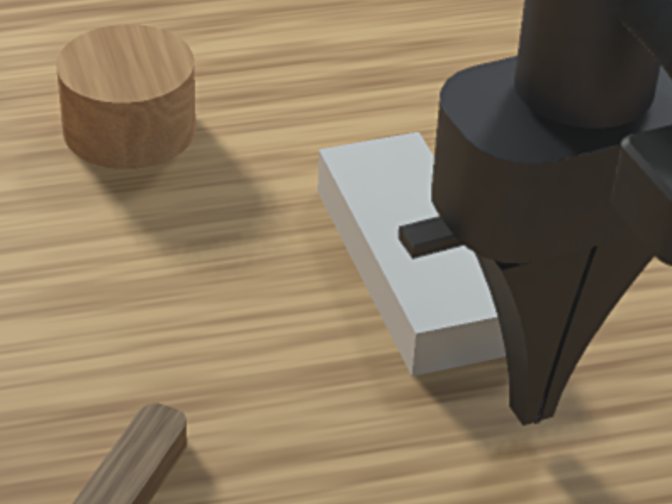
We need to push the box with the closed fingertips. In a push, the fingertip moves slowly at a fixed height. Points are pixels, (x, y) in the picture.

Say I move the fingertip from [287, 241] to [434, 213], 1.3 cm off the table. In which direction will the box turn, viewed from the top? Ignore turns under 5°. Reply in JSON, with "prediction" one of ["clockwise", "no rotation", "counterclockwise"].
{"prediction": "clockwise"}
